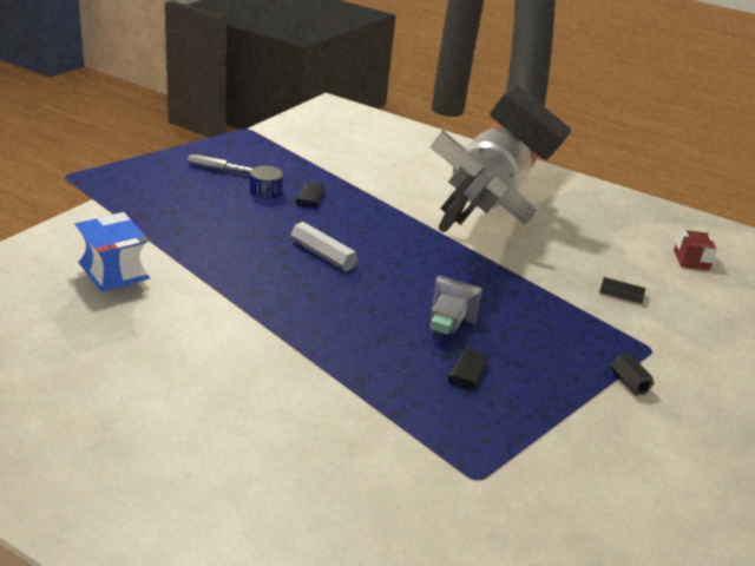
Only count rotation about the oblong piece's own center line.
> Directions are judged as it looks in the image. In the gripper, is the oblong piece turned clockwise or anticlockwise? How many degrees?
11° anticlockwise
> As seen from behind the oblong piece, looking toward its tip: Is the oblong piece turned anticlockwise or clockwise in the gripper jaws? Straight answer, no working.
clockwise
